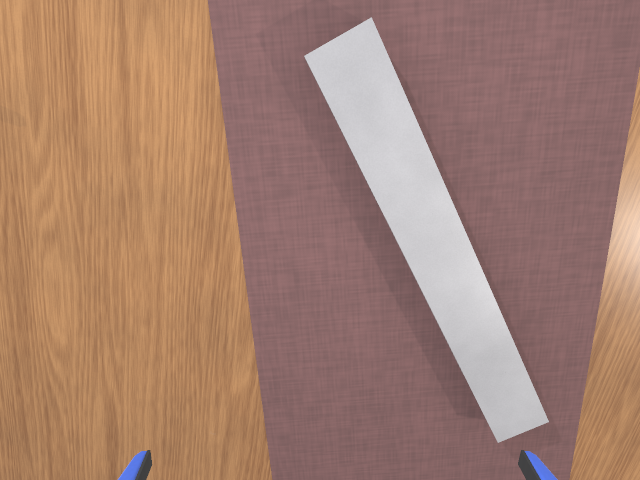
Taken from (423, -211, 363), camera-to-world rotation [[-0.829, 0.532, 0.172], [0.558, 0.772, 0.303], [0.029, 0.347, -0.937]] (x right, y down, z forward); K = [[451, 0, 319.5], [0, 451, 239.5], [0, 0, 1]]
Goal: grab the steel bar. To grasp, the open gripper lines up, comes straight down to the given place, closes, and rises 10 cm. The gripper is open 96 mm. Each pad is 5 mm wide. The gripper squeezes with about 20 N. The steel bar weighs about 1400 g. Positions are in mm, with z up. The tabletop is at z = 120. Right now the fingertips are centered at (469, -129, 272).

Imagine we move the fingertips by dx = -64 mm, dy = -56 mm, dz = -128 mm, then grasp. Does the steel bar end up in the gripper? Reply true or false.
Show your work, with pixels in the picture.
Open fingertips: (265, 95) and (470, 101)
Their height above the table: 24 mm
Way in: clear.
Between the pads: nothing. They close 4 mm short of it.
Answer: false

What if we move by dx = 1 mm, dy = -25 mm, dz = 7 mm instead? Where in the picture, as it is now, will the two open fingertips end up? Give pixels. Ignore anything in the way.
(65, 414) and (483, 415)

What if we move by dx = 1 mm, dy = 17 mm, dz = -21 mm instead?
(208, 437) and (510, 437)
